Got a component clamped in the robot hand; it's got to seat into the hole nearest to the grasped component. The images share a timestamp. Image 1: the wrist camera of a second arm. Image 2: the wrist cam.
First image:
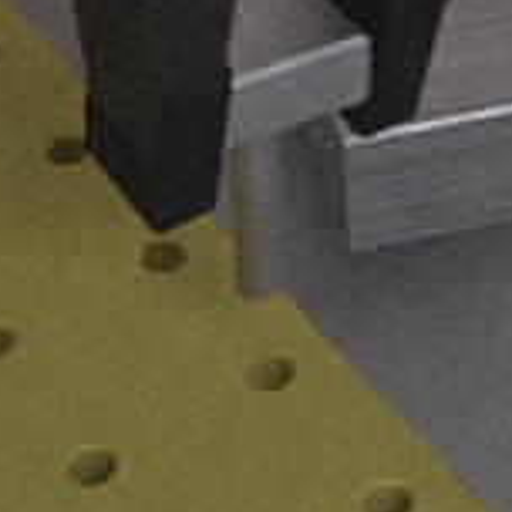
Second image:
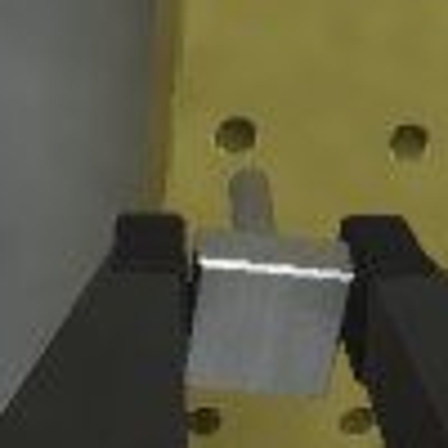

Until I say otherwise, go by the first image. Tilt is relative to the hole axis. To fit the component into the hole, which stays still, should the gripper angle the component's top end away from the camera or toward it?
Angle the top end 2.8 degrees toward the camera.
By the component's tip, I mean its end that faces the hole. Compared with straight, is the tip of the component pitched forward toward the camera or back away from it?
The tip is pitched forward toward the camera.
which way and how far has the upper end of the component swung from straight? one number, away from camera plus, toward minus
+2.8°
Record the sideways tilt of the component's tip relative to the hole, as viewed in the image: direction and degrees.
Left, 3.6°
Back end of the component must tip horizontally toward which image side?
Left
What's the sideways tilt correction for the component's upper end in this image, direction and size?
Left, 3.6°
